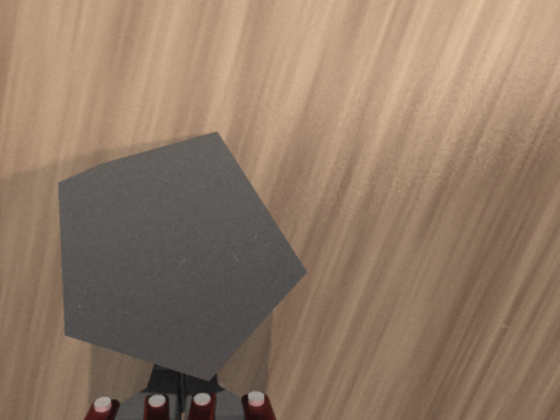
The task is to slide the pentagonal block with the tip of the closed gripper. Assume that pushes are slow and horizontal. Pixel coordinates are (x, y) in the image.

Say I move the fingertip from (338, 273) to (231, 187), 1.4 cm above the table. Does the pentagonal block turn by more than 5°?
Yes
